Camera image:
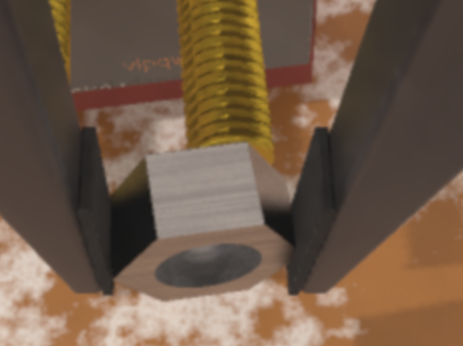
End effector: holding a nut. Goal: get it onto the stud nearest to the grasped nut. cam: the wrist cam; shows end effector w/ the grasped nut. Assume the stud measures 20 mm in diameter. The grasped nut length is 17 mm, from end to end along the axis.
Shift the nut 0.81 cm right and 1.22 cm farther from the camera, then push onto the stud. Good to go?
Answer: No. Tilt the nut's rear end 5° left, pivoting on its leading end. Then make that move, and push it straight on.
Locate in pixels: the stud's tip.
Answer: (231, 164)
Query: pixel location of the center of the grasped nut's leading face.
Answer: (194, 189)
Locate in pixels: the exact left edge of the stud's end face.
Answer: (190, 168)
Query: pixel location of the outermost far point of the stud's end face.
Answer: (232, 183)
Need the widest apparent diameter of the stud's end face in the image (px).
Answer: 82 px
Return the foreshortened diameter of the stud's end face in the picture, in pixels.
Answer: 40 px
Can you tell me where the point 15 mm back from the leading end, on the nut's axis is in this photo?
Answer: (206, 257)
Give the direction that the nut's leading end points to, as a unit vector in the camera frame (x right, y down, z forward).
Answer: [-0.15, -0.91, 0.38]
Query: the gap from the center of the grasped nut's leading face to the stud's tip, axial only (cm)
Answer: 1.19 cm
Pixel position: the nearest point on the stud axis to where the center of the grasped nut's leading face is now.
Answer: (235, 212)
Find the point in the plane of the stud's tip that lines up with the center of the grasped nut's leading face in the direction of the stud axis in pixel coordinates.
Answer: (191, 138)
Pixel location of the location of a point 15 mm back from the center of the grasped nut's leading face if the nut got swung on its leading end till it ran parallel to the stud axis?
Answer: (199, 258)
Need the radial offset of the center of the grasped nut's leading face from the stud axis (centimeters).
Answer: 1.46 cm
